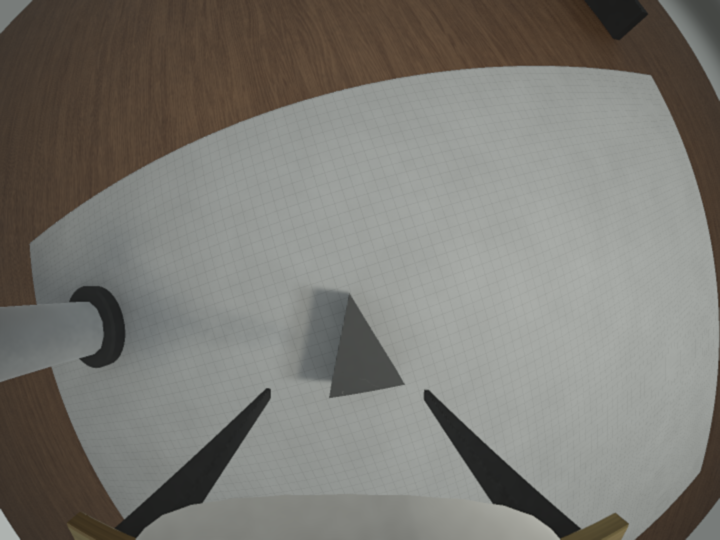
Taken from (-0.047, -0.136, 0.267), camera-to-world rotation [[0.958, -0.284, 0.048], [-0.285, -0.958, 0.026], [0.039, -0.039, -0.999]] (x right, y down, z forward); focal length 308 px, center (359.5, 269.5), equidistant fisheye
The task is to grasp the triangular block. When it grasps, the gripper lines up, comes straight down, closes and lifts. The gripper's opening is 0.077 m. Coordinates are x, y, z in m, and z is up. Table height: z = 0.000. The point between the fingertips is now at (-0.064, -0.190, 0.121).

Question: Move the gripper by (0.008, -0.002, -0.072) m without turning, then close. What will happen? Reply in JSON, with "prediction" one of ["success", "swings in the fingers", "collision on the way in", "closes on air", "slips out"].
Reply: {"prediction": "closes on air"}

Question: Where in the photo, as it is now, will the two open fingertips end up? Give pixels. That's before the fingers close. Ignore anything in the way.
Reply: (305, 358) and (410, 358)

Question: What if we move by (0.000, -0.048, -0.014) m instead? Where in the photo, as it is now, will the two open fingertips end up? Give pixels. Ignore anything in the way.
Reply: (305, 456) and (436, 453)

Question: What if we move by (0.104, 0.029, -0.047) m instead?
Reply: (429, 280) and (529, 280)

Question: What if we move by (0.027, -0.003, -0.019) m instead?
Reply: (325, 375) and (459, 371)

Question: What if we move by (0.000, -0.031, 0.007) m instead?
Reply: (289, 450) and (439, 448)
